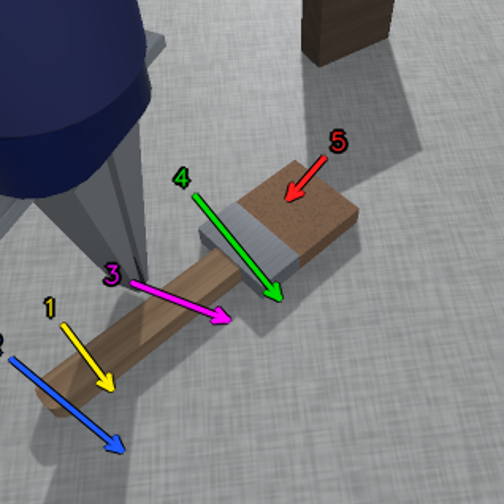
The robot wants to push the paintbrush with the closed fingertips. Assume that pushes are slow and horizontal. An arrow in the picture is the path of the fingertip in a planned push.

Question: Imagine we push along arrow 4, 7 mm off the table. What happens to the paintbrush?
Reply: It slides, and turns clockwise by about 30° (seen from above).
